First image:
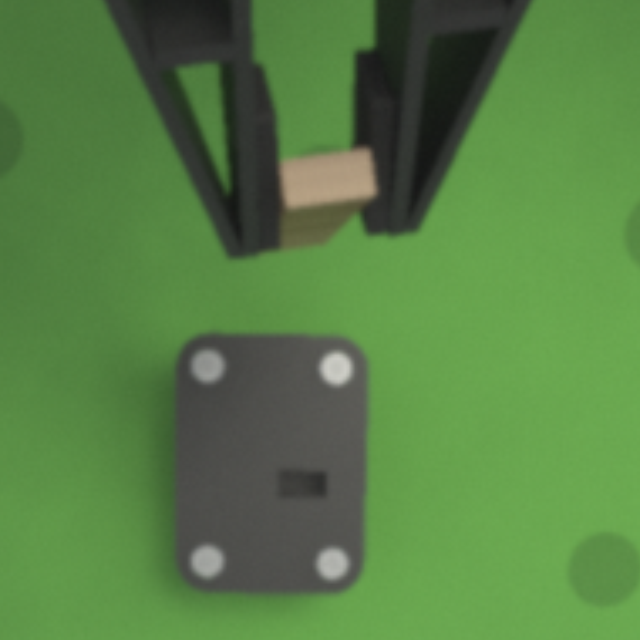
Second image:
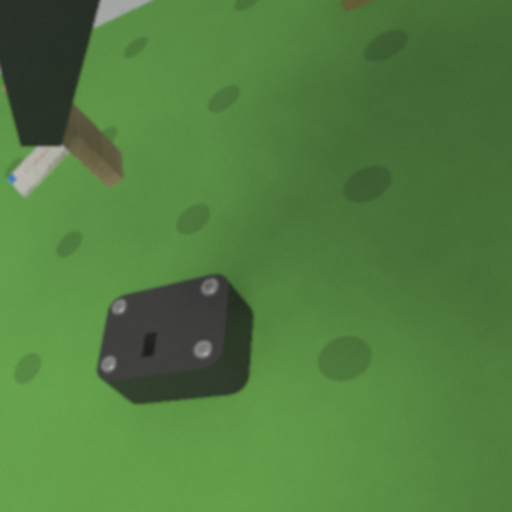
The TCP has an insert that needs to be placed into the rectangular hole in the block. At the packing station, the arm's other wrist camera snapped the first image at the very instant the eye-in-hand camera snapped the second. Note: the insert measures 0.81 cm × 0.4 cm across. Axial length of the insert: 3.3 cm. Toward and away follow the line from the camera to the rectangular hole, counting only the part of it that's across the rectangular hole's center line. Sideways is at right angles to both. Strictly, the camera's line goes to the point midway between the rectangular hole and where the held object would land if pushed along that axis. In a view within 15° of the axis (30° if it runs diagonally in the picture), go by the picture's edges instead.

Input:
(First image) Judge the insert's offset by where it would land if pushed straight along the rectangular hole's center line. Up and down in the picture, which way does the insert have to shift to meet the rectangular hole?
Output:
Down
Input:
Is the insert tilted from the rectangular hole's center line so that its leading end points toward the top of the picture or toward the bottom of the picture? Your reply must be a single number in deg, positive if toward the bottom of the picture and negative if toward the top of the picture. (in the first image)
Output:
0
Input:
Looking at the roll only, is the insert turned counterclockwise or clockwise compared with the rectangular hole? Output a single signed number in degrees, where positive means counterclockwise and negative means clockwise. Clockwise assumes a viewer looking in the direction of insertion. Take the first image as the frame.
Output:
10
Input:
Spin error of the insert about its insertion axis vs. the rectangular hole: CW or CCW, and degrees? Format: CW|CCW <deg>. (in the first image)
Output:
CCW 10
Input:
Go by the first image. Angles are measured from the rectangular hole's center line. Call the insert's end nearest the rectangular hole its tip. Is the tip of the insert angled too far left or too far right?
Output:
Too far left
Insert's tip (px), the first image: (289, 231)
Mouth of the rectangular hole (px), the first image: (302, 483)
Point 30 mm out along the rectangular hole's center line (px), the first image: (300, 491)
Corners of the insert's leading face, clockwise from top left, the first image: (251, 218), (321, 208), (326, 244), (257, 254)
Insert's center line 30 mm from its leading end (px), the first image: (324, 183)
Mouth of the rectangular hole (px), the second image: (149, 344)
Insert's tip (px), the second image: (114, 169)
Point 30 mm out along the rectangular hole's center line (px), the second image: (93, 292)
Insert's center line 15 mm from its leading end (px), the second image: (71, 127)
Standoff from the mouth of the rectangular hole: 66 mm
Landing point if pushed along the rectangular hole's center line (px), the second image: (246, 323)
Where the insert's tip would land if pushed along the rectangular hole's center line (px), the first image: (296, 293)
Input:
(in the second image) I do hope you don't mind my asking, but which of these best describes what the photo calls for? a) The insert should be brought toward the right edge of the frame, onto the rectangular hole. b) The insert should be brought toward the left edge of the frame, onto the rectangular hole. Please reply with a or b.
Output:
b
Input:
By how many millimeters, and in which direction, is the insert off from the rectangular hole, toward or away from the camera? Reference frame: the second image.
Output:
19 mm toward the camera
